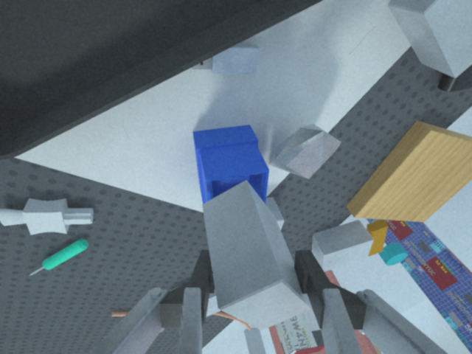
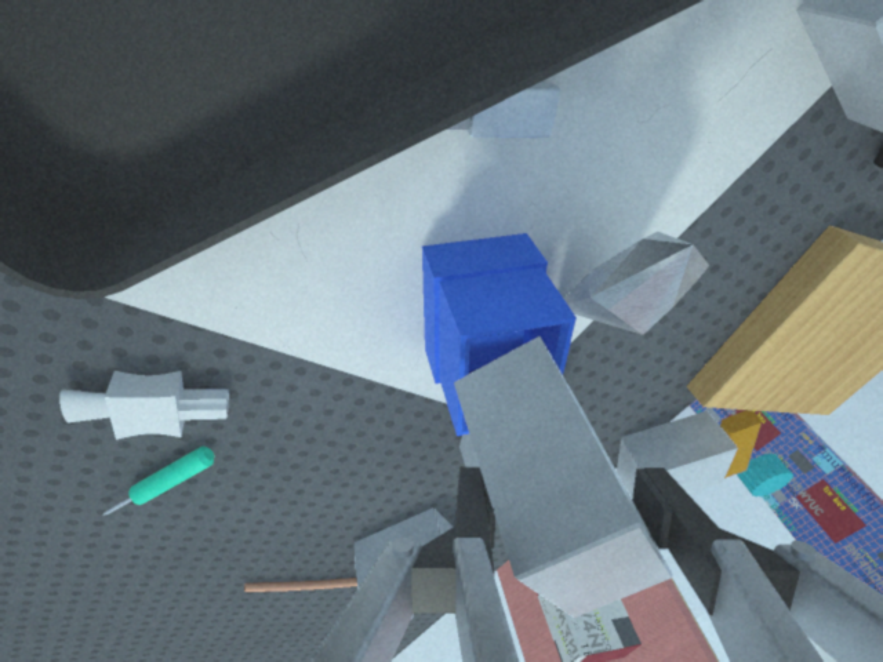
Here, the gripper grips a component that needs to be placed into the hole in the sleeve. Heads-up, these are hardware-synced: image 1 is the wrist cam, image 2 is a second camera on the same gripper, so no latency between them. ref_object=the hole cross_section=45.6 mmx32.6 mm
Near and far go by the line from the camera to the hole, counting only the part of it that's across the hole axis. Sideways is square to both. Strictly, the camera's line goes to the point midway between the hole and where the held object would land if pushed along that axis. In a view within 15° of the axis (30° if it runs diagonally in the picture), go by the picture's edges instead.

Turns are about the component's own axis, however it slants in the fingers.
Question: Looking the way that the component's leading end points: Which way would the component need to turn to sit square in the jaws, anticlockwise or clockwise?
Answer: clockwise
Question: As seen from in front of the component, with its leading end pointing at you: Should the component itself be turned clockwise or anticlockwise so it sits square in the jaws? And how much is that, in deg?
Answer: 28.9° anticlockwise
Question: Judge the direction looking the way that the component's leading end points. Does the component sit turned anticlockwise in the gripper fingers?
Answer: yes
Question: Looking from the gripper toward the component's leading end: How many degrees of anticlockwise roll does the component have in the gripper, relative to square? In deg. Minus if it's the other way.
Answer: +28.9
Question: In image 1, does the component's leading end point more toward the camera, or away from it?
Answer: away
